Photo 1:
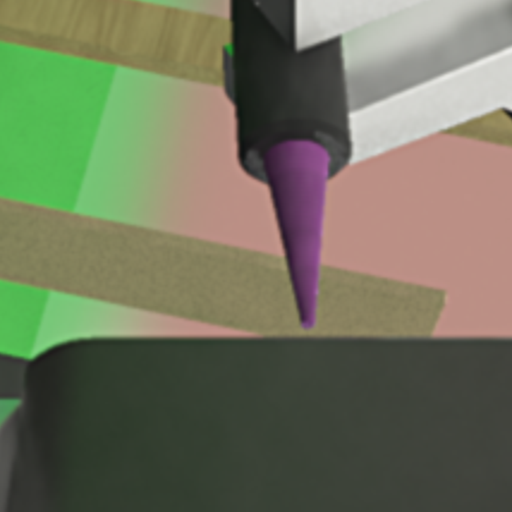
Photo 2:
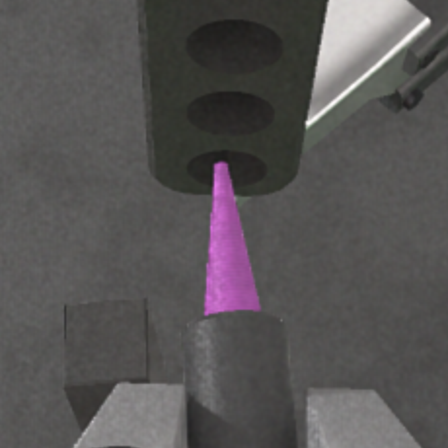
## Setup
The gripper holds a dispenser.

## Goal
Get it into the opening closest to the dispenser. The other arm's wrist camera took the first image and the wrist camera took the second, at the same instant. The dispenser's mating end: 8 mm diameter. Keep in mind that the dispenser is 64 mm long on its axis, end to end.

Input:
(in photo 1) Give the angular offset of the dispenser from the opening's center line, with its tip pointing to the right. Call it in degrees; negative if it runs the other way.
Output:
3.6
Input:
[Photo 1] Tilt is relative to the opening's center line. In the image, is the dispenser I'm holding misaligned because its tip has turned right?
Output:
Yes
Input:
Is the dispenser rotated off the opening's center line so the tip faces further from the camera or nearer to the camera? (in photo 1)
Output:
Further
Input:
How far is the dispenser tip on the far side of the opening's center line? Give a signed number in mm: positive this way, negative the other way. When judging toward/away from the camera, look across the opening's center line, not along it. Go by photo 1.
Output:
1.2
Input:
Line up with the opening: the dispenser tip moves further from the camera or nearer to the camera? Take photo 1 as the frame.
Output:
Nearer
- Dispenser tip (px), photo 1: [308, 325]
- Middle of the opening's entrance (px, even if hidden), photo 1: [288, 390]
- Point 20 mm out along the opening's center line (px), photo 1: [288, 245]
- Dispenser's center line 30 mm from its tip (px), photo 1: [292, 115]
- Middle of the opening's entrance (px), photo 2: [230, 114]
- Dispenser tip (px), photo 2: [221, 165]
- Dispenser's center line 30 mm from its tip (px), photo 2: [237, 374]
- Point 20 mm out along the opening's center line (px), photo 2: [227, 240]
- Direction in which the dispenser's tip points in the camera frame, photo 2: [-0.07, -0.94, 0.34]
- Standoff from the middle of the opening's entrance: 9.5 mm
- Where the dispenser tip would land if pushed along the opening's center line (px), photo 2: [222, 106]
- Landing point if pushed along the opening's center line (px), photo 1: [308, 395]
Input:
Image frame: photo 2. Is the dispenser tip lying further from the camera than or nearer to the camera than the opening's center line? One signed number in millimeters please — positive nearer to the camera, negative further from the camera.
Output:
2.2
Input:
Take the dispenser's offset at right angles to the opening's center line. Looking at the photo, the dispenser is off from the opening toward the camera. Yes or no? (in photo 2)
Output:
Yes
